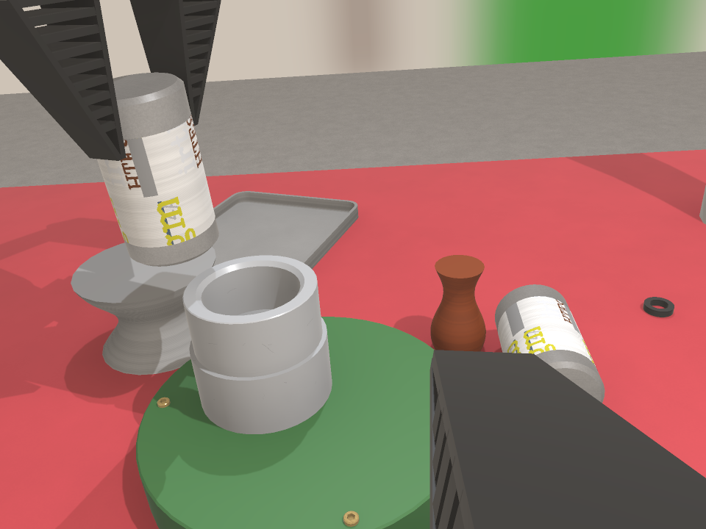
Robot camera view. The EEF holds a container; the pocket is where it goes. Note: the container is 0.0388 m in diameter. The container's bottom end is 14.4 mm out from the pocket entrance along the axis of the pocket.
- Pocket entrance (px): [250, 285]
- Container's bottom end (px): [175, 244]
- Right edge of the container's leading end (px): [215, 236]
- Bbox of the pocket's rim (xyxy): [200, 262, 299, 312]
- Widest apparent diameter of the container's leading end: 83 px
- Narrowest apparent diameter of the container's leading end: 37 px
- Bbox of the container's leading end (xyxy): [134, 225, 215, 266]
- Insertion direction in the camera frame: [0.06, 0.88, 0.47]
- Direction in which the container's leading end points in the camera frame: [0.09, 0.84, 0.53]
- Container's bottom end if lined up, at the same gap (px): [245, 255]
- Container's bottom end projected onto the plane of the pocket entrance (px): [181, 273]
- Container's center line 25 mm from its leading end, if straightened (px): [163, 191]

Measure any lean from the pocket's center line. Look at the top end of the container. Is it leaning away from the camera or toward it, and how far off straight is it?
Toward the camera, 4 degrees

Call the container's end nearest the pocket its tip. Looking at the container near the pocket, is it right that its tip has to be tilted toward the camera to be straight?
Yes

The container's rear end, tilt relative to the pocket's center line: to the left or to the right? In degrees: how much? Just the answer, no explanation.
2° left

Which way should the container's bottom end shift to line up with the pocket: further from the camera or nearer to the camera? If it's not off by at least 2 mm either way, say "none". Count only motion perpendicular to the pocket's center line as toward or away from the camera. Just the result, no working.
Nearer

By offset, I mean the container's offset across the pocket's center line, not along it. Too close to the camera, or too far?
Too far.
